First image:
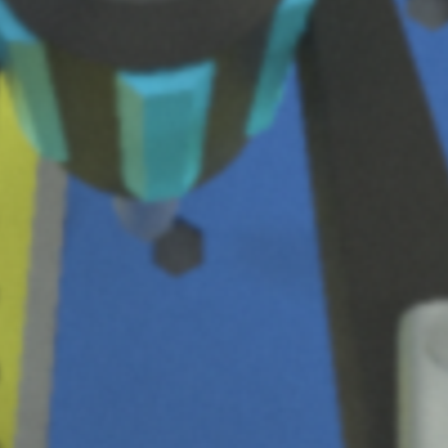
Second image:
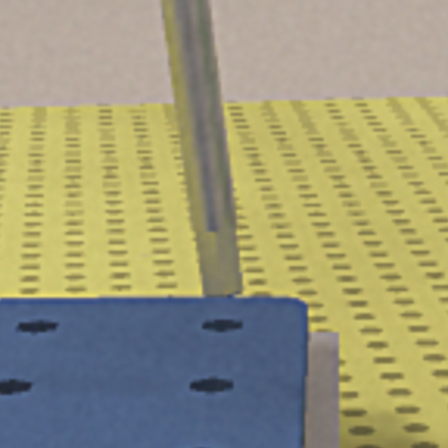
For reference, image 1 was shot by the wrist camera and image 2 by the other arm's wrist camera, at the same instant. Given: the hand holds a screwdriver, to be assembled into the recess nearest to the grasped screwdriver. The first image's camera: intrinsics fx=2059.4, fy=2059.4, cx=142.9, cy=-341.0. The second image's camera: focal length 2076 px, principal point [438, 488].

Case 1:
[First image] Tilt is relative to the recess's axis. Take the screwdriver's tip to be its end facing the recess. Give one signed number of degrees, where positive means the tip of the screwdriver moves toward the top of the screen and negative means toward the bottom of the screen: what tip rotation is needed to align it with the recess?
-3

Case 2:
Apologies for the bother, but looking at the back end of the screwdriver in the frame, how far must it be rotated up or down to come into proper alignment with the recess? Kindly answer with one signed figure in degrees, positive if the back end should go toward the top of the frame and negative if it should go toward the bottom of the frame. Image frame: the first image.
+3°

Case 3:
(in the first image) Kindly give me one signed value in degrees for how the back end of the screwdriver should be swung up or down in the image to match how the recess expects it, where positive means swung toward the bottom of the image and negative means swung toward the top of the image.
-3°

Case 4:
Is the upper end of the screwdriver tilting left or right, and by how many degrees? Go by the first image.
Right, 6 degrees

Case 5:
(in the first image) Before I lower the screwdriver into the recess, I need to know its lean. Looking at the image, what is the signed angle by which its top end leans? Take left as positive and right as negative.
-6°

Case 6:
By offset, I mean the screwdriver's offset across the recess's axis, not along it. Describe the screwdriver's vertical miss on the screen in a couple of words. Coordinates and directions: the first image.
Too far up

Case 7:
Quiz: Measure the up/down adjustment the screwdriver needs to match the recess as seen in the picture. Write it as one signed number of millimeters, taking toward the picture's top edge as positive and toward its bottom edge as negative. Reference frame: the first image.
-1.4 mm

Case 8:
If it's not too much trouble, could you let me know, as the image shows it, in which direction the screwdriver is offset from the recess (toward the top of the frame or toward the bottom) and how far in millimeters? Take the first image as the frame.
Toward the top of the frame, 1.4 mm

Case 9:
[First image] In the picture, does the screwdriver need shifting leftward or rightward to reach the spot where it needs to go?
It needs shifting rightward.
